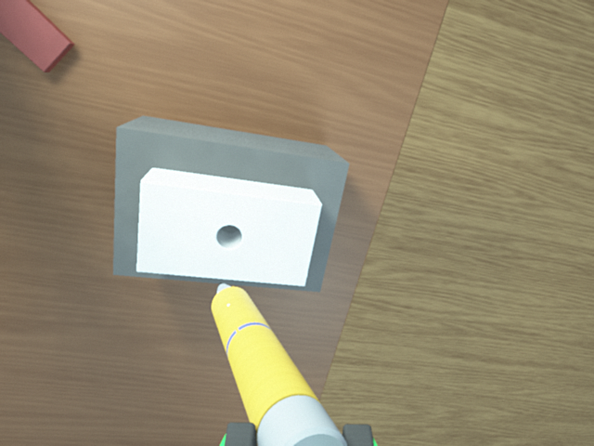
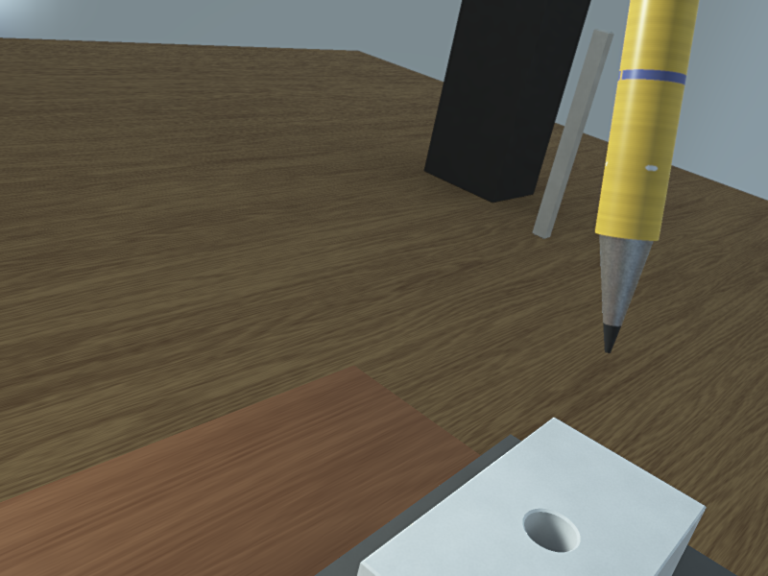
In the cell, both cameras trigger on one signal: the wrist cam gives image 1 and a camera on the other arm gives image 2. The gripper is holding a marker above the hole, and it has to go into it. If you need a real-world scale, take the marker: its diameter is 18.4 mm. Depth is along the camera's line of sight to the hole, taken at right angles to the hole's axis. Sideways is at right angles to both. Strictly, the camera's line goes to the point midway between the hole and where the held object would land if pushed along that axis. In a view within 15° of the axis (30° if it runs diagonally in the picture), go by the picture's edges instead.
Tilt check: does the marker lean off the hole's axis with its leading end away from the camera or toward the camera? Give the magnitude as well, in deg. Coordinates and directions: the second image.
Toward, 12°
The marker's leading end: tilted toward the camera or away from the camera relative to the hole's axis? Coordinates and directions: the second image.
Toward
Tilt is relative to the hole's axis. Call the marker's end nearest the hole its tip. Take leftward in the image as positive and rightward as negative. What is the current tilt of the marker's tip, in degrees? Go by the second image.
-11°
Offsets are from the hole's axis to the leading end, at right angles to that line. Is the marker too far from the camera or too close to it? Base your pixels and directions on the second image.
Too close to the camera, by 3 mm.
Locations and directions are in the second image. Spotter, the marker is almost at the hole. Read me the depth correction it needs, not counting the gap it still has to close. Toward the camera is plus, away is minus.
-3 mm
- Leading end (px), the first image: (220, 283)
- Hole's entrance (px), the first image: (229, 237)
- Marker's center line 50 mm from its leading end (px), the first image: (236, 316)
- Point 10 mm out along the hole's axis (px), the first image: (229, 242)
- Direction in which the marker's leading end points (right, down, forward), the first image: [-0.33, -0.13, 0.94]
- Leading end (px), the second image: (607, 352)
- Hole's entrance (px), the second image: (551, 529)
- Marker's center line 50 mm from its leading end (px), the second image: (633, 189)
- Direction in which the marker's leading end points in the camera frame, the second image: [-0.10, 0.98, 0.19]
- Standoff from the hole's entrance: 0.075 m
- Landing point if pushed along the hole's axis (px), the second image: (539, 530)
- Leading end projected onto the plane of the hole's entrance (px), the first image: (224, 233)
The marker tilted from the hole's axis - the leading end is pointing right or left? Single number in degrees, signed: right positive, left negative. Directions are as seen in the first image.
-9
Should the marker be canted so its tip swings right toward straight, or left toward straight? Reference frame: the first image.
Right
